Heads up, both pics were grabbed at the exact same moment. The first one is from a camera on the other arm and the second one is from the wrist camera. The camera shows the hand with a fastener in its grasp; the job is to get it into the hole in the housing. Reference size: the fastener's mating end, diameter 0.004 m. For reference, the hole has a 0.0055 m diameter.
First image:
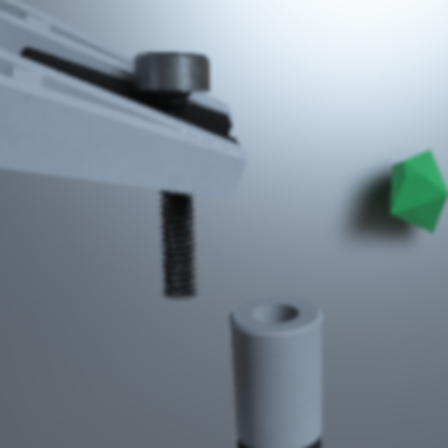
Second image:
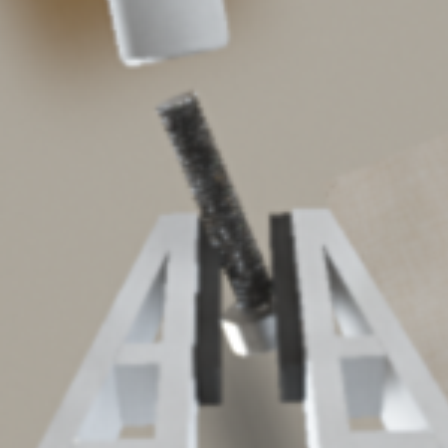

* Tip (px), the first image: x=180, y=296
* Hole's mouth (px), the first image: x=275, y=313
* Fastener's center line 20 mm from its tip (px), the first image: x=173, y=99
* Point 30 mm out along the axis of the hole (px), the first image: x=268, y=19
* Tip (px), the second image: x=175, y=99
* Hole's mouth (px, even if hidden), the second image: x=176, y=53
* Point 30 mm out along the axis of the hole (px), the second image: x=232, y=342
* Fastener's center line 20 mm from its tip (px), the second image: x=257, y=297
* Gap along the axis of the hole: 3.1 mm
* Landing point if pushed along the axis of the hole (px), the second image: x=168, y=65
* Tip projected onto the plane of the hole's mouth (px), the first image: x=182, y=321
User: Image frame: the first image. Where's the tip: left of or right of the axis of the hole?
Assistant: Left
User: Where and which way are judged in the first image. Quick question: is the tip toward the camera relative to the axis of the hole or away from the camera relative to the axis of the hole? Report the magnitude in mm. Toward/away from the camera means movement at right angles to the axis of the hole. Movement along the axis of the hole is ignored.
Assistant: Toward, 1.1 mm
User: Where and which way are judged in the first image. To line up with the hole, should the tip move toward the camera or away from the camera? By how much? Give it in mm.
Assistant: Away, 1.1 mm
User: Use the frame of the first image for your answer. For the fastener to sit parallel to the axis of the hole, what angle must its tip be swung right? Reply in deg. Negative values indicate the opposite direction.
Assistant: 2
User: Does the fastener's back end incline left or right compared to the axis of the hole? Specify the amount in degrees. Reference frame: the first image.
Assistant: Right, 2°
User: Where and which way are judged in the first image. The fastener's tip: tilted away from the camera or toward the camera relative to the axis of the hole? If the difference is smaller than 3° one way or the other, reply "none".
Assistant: Toward
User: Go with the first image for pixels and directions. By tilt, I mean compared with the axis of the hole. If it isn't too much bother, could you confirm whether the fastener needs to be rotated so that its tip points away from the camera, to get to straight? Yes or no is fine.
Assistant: Yes
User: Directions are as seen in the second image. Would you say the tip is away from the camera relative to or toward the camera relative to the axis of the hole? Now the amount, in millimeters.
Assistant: Toward, 10.6 mm
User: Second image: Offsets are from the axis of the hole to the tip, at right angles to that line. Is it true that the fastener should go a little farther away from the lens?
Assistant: Yes
